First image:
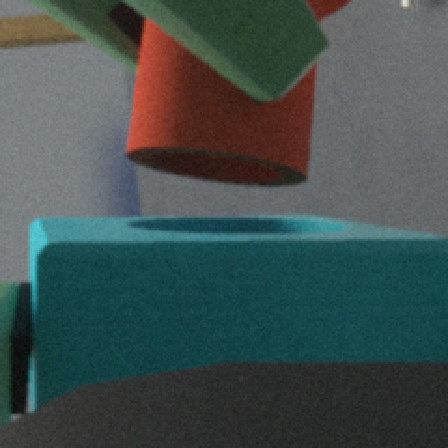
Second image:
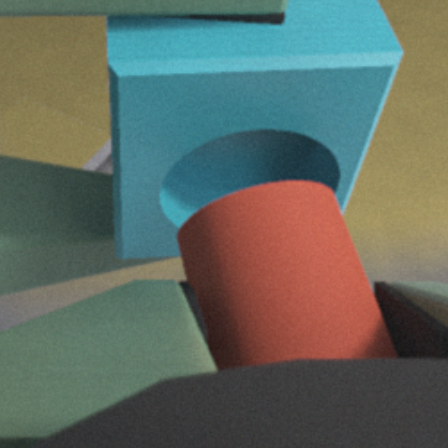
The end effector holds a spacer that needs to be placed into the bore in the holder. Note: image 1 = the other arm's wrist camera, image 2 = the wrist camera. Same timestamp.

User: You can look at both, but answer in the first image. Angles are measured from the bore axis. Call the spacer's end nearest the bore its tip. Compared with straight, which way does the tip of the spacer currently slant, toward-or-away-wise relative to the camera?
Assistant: Toward the camera
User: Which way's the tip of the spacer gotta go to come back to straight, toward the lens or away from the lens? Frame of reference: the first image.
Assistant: Away
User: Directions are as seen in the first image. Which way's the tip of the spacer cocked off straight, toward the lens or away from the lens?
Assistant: Toward
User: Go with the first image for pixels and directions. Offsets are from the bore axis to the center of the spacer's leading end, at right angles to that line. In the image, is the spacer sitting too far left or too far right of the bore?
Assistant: Left
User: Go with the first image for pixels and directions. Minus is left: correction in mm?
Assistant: 2.5 mm
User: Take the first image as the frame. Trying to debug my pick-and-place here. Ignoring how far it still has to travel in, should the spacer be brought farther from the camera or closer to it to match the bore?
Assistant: Farther
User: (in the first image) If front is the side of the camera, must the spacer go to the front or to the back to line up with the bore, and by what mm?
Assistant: To the back, 1.6 mm.
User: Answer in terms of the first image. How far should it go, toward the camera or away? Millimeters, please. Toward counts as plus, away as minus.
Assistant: -1.6 mm
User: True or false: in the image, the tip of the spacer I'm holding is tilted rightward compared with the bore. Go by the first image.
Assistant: False
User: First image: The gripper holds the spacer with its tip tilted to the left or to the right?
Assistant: The tip is tilted to the left.
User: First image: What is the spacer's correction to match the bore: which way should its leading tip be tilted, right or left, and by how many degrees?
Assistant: Right, 7.8 degrees
